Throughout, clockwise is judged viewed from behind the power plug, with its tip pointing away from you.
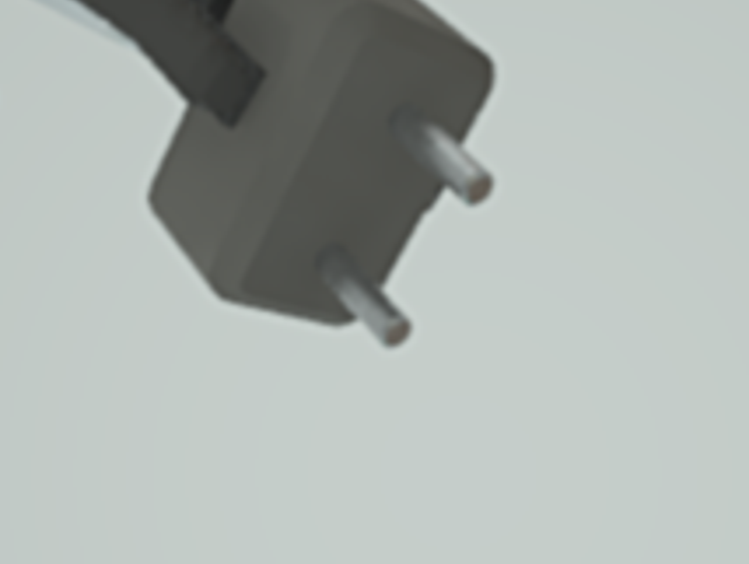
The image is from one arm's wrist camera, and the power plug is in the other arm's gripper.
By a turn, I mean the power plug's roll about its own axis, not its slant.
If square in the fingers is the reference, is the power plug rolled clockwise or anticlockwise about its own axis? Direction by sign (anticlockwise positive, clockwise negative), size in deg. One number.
-7
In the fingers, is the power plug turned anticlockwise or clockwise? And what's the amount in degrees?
7° clockwise
